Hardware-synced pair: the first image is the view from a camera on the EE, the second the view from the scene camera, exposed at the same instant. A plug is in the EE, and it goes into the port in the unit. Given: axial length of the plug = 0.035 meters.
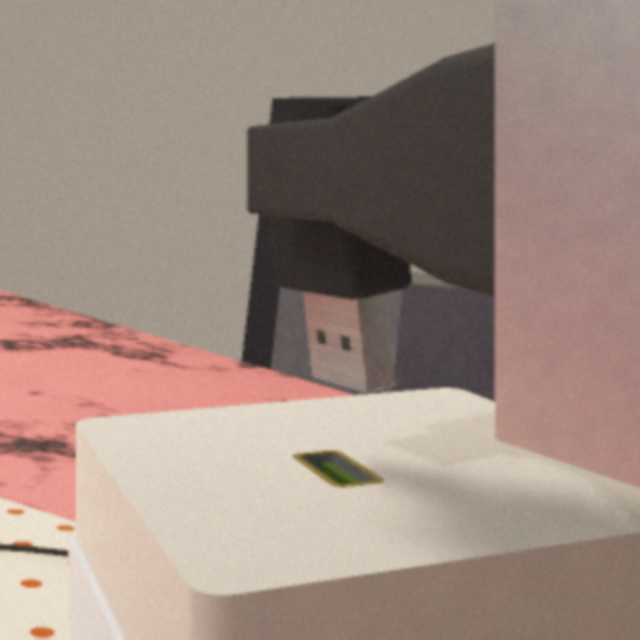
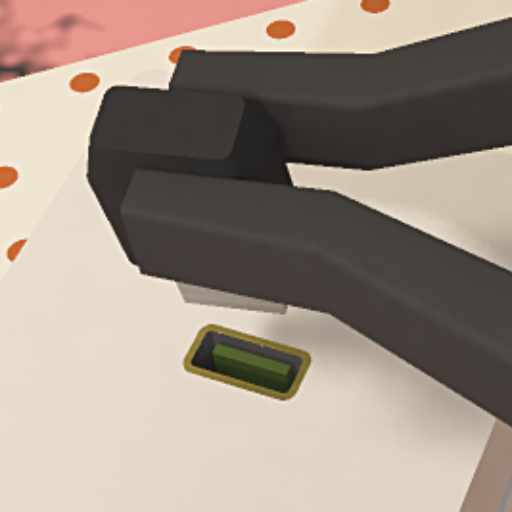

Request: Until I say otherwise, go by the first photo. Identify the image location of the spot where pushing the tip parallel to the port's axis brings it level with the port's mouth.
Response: (352, 465)
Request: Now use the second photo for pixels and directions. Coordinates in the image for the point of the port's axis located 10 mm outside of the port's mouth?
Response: (233, 312)
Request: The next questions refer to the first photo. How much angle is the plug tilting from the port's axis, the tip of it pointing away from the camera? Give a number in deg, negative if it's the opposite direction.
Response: 3
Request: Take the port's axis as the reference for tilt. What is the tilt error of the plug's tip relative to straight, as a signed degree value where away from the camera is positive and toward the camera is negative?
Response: +3°
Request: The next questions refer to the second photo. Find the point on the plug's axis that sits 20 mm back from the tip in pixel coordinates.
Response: (200, 199)
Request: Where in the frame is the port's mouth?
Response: (246, 361)
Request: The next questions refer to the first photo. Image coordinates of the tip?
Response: (352, 381)
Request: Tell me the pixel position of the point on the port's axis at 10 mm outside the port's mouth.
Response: (336, 387)
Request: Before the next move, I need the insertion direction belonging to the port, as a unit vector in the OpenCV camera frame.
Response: [0.00, 1.00, 0.00]
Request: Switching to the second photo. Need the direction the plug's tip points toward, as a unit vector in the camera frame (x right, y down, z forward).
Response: [0.15, 0.58, 0.80]
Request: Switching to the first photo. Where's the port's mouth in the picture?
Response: (336, 467)
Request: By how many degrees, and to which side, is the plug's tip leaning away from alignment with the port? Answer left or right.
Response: 6 degrees, right
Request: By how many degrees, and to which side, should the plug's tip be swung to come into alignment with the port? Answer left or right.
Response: 6 degrees, left
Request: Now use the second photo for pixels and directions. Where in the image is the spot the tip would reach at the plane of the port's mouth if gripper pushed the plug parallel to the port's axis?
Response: (253, 344)
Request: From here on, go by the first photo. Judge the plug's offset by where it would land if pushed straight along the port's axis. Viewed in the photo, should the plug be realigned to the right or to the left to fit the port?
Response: Left
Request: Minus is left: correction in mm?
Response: -2.1 mm
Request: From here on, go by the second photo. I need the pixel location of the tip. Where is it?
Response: (239, 291)
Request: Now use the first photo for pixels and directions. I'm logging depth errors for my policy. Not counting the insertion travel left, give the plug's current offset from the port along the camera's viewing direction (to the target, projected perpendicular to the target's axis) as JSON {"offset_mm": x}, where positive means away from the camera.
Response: {"offset_mm": 1.2}
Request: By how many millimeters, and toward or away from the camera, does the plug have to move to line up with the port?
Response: 1.2 mm toward the camera.
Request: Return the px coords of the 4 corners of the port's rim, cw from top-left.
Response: (297, 455), (333, 451), (378, 480), (339, 485)
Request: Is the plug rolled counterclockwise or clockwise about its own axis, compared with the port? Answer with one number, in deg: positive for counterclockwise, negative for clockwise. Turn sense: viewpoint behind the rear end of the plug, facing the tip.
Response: 10
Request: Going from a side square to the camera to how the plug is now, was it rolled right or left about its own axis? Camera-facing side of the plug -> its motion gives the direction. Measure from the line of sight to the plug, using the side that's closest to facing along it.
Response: right
